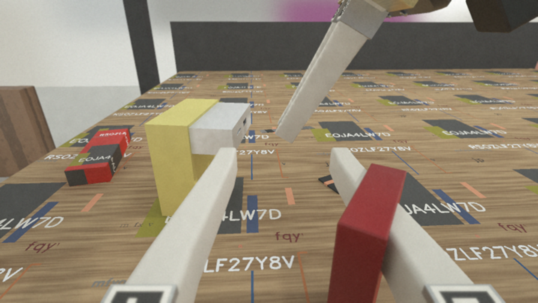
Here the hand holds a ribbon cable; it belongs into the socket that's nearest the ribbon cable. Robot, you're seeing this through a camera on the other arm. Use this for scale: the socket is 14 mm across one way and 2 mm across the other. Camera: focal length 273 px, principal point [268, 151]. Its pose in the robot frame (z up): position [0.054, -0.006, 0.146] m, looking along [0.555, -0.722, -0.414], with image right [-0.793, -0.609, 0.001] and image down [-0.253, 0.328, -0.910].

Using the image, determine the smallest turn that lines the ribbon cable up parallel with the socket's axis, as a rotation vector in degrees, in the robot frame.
[1, -1, -18]
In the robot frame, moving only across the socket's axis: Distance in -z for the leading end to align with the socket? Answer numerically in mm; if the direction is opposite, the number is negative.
-1.4
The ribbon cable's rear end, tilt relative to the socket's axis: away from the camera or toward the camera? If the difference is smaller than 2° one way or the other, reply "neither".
Away
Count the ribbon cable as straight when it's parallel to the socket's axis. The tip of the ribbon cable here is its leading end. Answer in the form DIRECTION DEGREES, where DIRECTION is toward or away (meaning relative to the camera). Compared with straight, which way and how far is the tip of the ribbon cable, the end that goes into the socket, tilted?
toward 16
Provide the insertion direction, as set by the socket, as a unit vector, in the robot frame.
[0.86, 0.51, 0.00]
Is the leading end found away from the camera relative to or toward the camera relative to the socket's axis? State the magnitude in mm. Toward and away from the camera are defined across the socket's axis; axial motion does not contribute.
Unclear from this view: probably between 0.0 mm and 15.0 mm away. A closer look or another angle would help.
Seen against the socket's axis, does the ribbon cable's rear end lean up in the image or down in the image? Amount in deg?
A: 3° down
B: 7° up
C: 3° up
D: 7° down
B
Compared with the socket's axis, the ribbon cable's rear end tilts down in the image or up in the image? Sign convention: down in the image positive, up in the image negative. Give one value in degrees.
-7
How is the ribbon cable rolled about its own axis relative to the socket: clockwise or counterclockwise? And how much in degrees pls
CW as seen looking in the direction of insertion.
Hard to tell from this view: probably between 31° clockwise and 1° clockwise. A closer look or another angle would help.
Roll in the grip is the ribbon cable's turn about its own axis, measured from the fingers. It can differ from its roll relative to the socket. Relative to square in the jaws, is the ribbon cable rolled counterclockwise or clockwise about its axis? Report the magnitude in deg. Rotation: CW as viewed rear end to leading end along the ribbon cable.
Can't tell exactly from this view: somewhere between 33° clockwise and 3° clockwise. A closer look or another angle would help.
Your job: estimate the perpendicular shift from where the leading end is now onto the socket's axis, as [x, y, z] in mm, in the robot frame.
[-2.2, 3.7, 1.4]
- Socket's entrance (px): [239, 130]
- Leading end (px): [260, 131]
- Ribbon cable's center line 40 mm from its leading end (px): [307, 127]
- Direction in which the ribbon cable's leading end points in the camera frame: [-0.98, 0.10, -0.17]
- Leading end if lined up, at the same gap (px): [259, 131]
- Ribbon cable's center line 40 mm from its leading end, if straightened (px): [310, 133]
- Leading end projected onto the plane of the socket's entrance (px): [240, 130]
